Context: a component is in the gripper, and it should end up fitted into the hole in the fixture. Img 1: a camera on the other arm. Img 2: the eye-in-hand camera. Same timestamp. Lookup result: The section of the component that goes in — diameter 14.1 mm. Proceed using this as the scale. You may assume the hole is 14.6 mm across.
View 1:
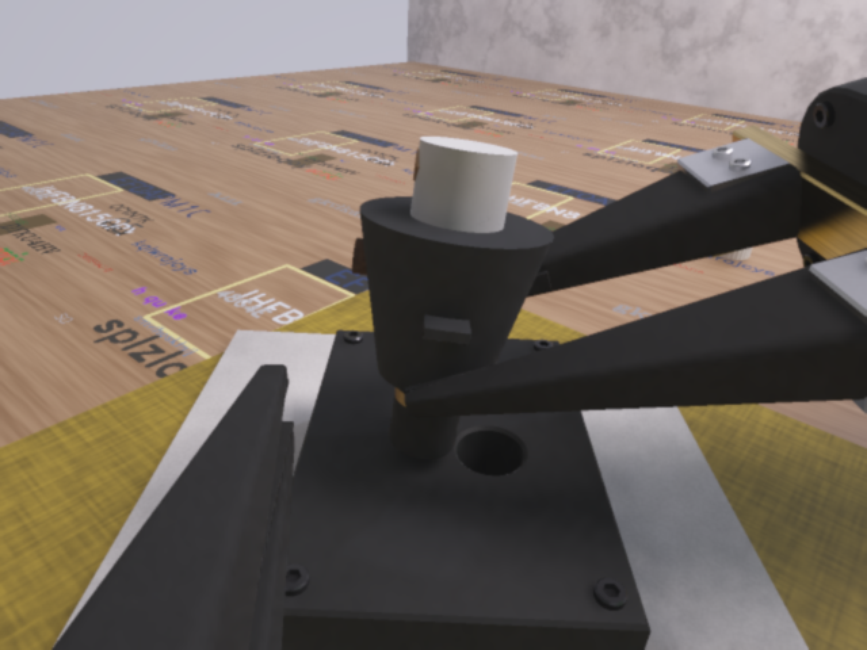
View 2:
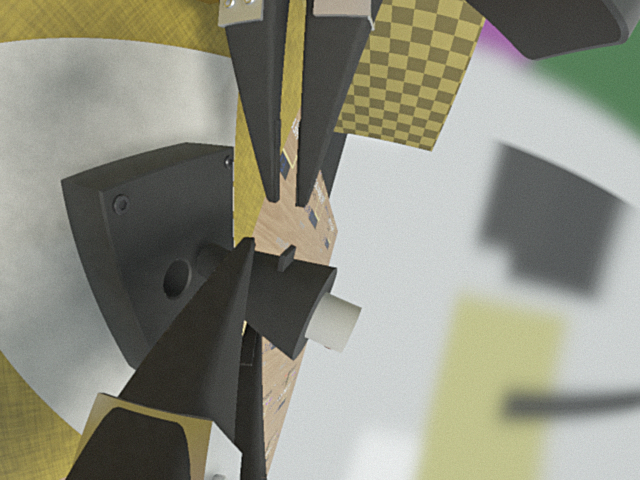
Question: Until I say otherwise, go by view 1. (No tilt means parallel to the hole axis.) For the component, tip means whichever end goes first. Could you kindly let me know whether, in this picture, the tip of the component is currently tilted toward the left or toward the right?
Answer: The tip is tilted toward the left.

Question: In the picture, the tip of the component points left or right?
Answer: left

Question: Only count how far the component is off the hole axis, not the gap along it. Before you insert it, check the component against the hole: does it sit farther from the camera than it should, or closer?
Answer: Closer

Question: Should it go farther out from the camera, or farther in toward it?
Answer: Farther out from the camera, 2.5 mm.

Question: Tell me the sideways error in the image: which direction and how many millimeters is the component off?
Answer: Left, 14.8 mm

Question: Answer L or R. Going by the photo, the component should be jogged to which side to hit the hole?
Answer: R

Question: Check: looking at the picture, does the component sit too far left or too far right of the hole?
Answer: Too far left

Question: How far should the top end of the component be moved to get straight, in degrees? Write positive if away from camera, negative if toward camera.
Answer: -7°

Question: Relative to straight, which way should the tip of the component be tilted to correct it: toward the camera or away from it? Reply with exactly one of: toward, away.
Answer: away
